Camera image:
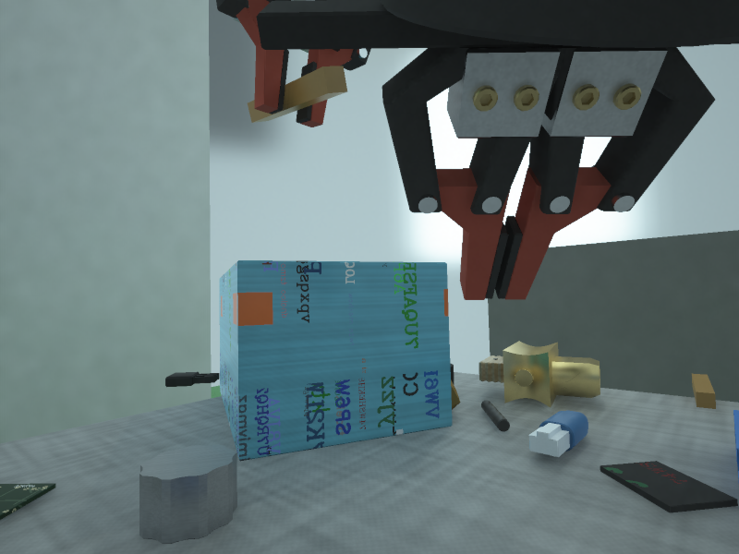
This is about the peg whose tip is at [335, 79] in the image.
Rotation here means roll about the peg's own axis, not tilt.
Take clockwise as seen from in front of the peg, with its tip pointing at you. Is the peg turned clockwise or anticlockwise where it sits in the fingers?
Anticlockwise
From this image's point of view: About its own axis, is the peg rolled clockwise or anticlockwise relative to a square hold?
Anticlockwise
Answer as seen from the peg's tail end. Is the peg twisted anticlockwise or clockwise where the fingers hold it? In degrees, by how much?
Clockwise, 22°
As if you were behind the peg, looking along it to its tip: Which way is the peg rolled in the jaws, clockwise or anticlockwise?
Clockwise
